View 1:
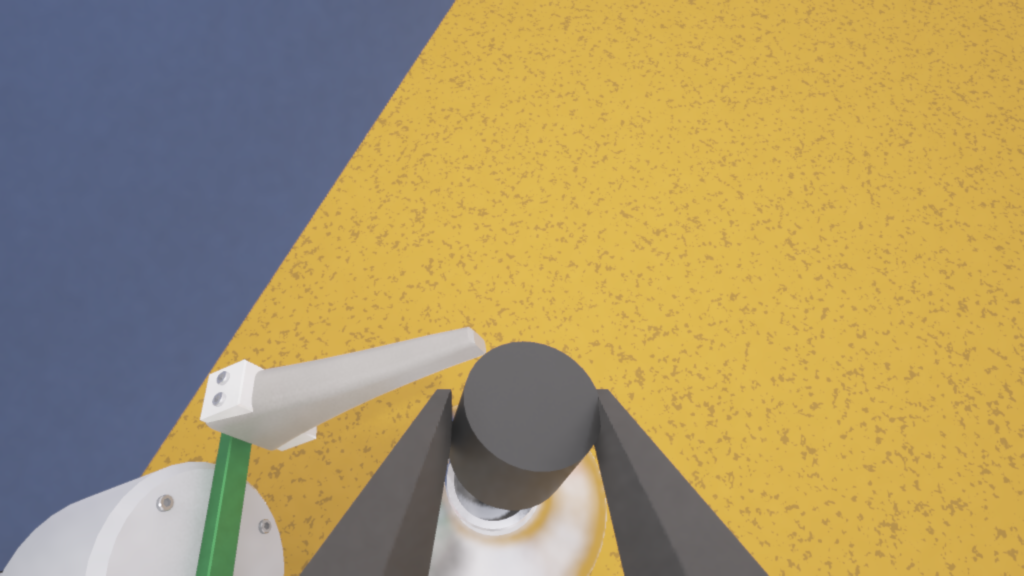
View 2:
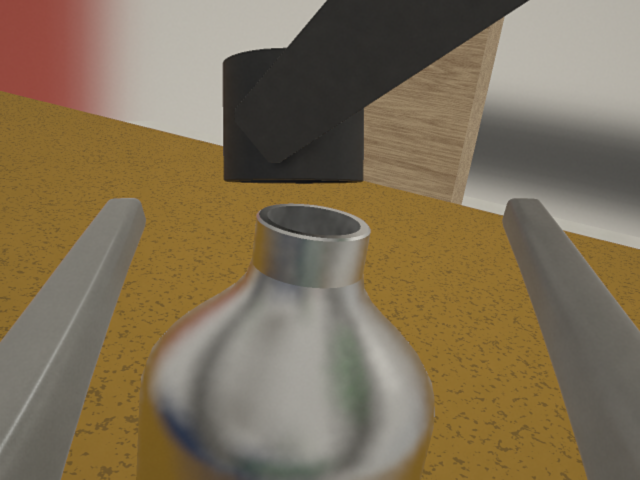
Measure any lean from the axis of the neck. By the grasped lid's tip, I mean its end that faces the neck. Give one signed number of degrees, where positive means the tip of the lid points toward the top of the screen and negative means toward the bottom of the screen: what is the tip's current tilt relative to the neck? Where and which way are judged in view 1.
-10
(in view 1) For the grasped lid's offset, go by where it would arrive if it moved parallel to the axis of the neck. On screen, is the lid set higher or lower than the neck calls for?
higher
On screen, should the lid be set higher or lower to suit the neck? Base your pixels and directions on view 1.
lower
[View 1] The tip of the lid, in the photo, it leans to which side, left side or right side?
left
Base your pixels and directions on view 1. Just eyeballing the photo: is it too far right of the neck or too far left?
It's too far right.
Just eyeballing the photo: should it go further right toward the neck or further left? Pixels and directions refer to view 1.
It should go further left.
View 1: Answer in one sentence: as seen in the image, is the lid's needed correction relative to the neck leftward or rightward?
Its needed correction is leftward.
